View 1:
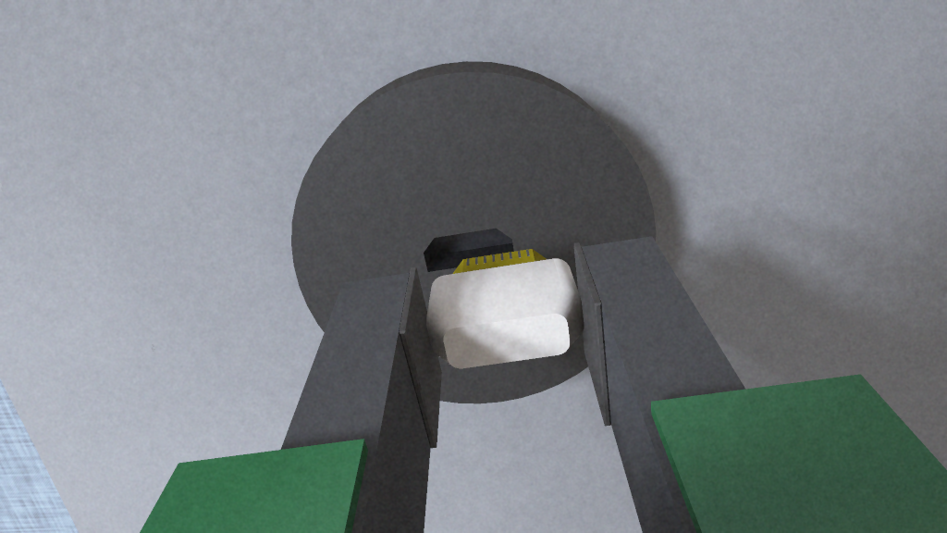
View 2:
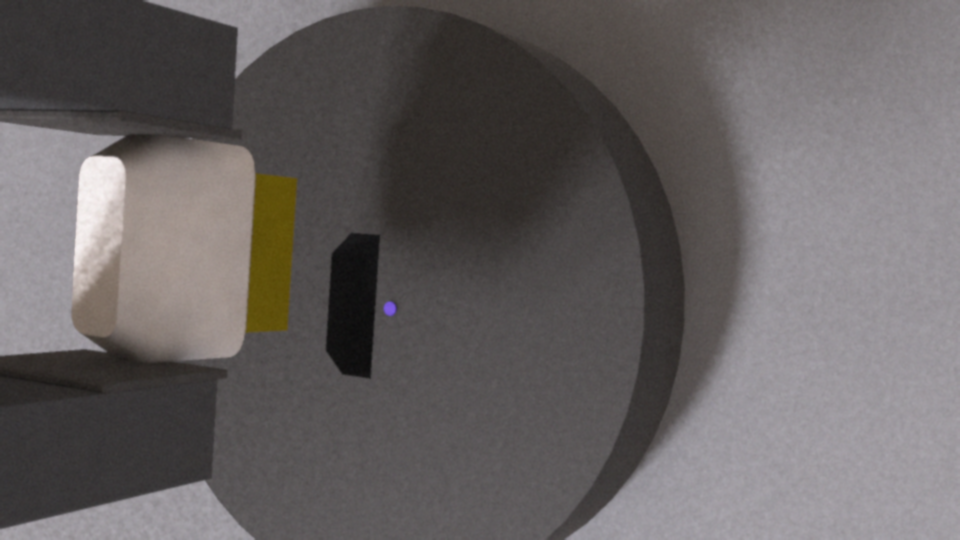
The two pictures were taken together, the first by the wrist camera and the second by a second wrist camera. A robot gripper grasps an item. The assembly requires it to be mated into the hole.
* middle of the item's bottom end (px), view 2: (271, 252)
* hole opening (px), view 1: (468, 249)
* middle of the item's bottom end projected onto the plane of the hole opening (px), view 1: (497, 238)
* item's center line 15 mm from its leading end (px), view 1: (503, 302)
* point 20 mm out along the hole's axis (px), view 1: (467, 289)

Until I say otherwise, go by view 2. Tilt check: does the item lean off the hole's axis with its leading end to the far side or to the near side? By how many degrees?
3° to the near side

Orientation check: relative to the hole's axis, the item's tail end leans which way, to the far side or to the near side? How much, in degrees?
3° to the far side
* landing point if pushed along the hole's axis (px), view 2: (345, 254)
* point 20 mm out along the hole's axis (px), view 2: (265, 307)

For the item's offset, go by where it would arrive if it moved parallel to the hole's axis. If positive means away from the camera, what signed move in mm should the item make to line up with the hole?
-1.1 mm

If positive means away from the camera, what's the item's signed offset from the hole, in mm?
+1.1 mm
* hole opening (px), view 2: (351, 304)
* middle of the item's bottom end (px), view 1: (500, 270)
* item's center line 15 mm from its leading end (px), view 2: (191, 249)

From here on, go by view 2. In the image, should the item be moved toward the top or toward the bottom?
Bottom

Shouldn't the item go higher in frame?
No
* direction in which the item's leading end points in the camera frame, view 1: [0.00, -0.39, 0.92]
